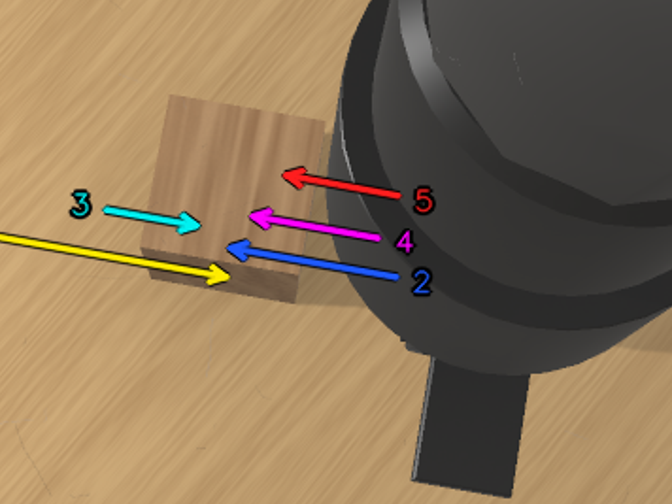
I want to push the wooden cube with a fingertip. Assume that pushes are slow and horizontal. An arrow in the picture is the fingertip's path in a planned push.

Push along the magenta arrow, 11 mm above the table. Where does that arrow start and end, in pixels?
From [378, 238] to [253, 216]

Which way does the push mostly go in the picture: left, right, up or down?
left

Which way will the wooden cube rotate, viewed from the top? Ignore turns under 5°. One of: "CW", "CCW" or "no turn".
no turn
